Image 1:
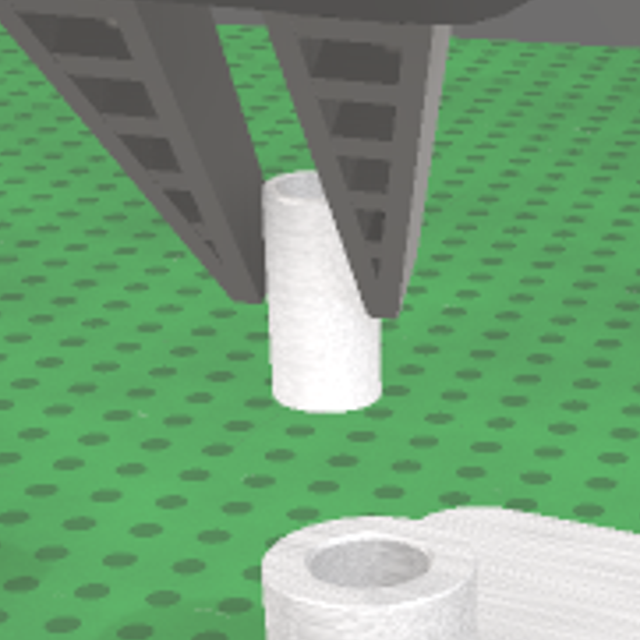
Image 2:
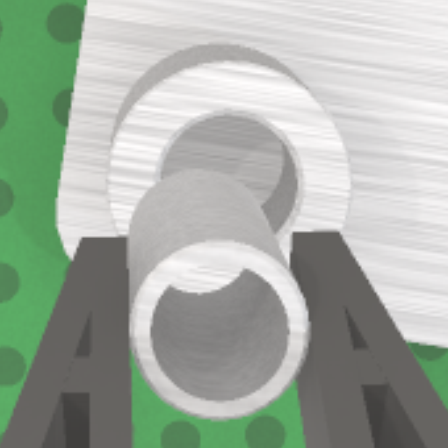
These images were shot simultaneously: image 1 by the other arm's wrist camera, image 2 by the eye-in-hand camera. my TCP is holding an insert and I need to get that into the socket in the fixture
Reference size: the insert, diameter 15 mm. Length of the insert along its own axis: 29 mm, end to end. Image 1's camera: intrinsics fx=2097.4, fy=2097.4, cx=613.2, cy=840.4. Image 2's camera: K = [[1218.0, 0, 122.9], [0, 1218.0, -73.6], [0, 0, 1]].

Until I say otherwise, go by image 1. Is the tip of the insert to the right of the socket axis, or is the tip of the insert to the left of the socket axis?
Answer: left
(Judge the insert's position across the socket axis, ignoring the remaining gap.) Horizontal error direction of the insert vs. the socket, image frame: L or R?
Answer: L
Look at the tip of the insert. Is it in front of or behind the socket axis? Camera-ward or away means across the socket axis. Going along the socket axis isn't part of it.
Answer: behind
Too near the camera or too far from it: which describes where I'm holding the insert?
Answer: Too far from it.
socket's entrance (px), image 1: x=369, y=559
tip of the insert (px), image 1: x=327, y=392
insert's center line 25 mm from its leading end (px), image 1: x=319, y=213
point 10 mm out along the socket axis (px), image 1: x=366, y=496
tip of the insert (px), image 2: x=198, y=239
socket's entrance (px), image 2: x=229, y=184
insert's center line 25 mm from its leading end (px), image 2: x=216, y=317
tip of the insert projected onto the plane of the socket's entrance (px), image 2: x=190, y=185
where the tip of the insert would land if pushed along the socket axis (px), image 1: x=337, y=556
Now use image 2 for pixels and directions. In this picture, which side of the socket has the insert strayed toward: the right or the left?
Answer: It has strayed toward the left.
